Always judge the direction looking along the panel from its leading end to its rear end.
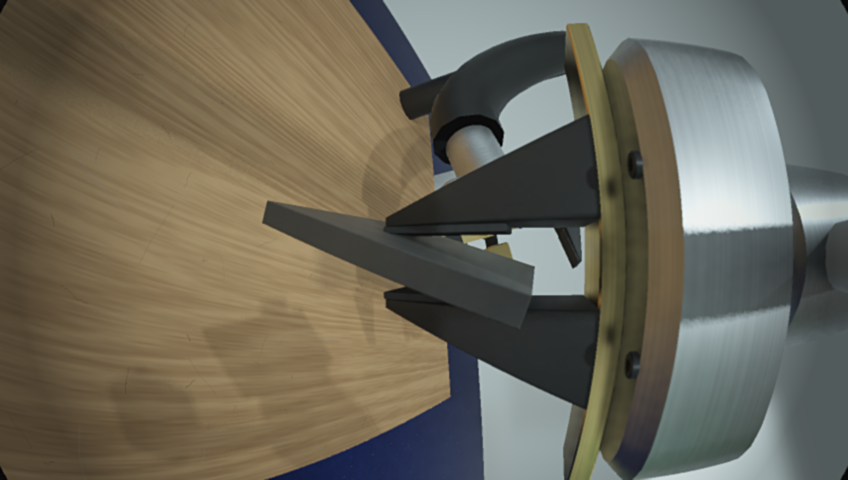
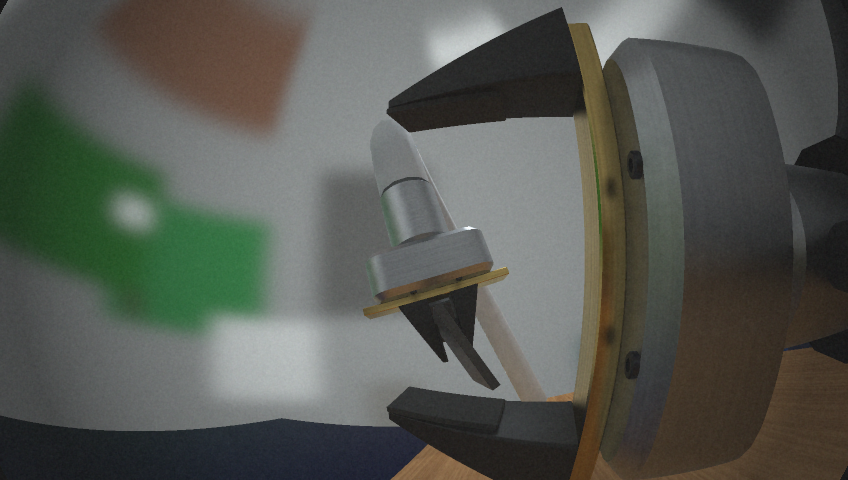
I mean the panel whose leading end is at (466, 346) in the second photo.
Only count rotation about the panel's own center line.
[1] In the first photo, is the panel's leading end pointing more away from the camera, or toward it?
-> away
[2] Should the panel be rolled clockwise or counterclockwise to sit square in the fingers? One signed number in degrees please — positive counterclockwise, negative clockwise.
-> -18
